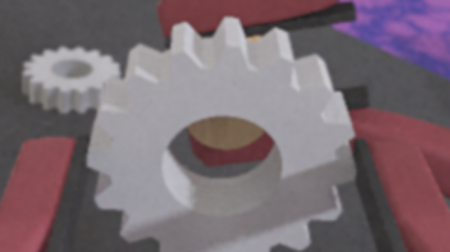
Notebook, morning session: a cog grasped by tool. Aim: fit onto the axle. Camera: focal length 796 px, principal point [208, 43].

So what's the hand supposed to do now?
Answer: Shift the cog 3.3 mm toward the camera. Then slide it straight on.
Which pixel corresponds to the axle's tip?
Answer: [227, 110]
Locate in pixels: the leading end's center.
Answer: [220, 132]
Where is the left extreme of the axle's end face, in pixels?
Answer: [182, 112]
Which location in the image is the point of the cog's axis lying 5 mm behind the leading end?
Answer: [221, 151]
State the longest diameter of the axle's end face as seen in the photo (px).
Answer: 90
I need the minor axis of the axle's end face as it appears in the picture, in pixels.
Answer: 79
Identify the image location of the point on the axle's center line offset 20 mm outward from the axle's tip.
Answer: [232, 189]
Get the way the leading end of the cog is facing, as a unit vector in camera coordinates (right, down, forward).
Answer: [-0.01, -0.43, 0.90]
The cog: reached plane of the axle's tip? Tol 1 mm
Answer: yes
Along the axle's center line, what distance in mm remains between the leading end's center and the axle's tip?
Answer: 0.6 mm
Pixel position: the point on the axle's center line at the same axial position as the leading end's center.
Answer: [227, 112]
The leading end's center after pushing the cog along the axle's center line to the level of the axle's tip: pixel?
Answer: [220, 130]
